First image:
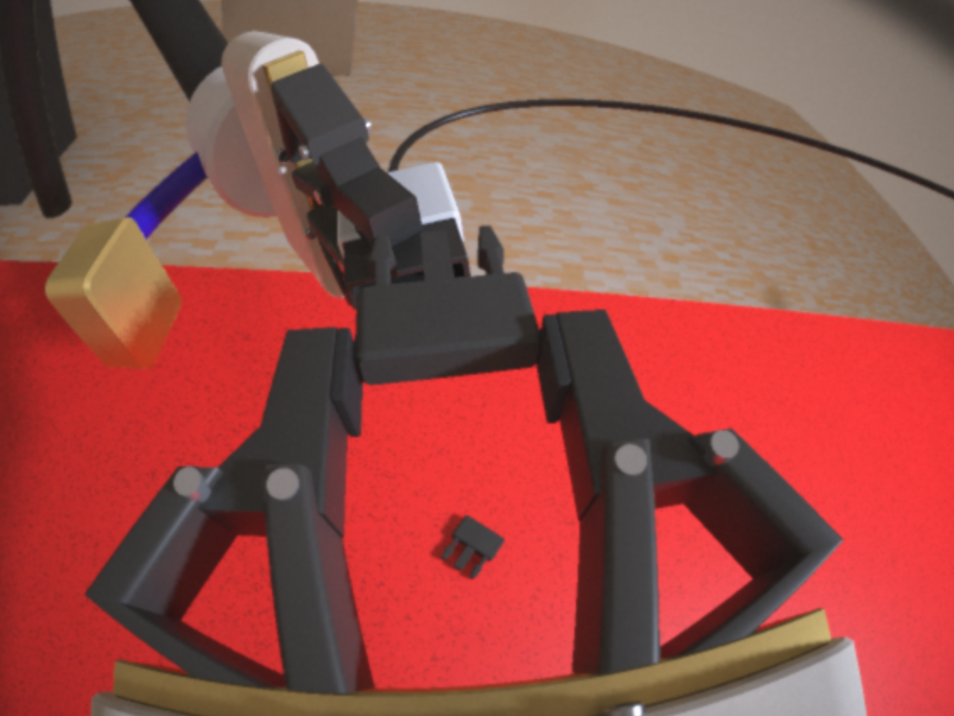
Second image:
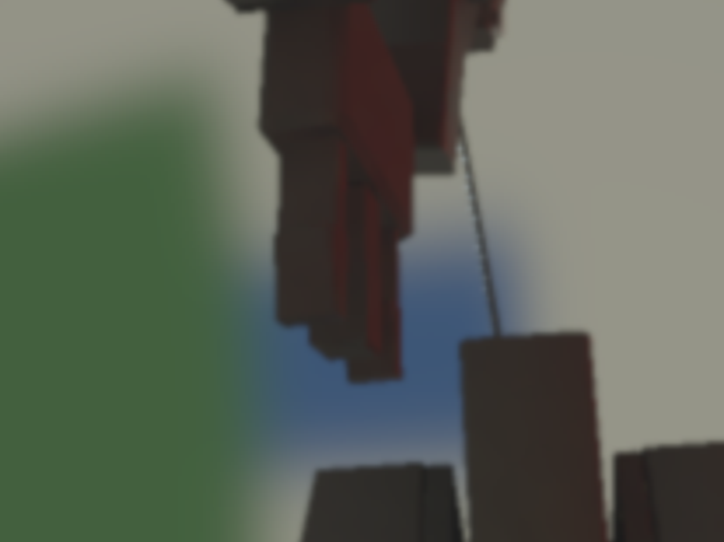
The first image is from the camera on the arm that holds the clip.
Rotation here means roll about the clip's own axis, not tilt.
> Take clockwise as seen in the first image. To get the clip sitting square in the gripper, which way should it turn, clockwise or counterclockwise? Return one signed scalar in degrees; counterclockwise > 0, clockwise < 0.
0
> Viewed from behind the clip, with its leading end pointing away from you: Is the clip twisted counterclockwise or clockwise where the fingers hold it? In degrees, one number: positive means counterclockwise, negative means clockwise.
0
